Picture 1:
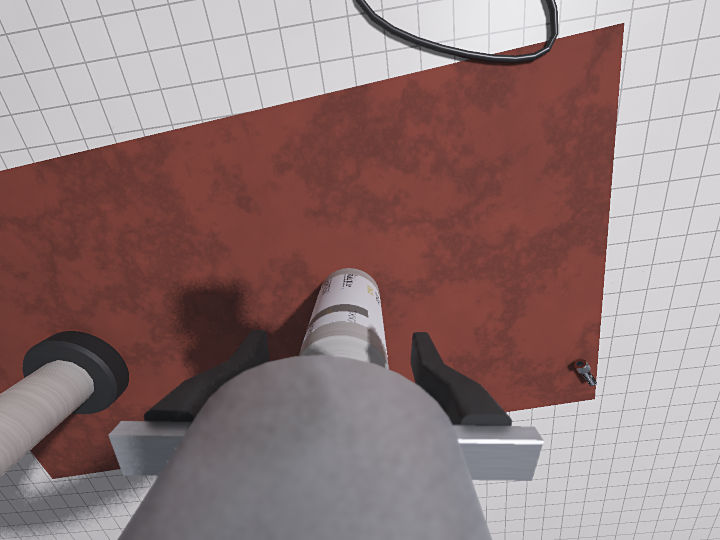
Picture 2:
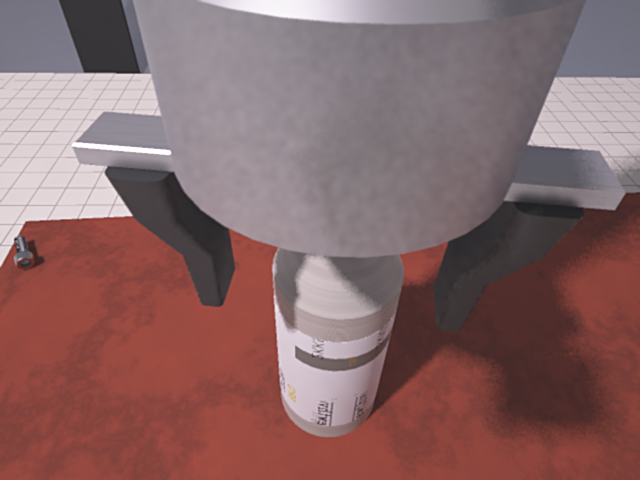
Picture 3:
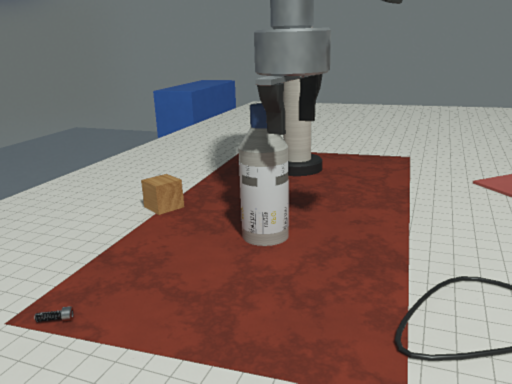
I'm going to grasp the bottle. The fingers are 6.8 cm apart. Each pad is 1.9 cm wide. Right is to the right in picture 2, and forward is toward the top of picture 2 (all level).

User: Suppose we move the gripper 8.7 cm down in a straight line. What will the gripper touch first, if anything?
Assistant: The bottle
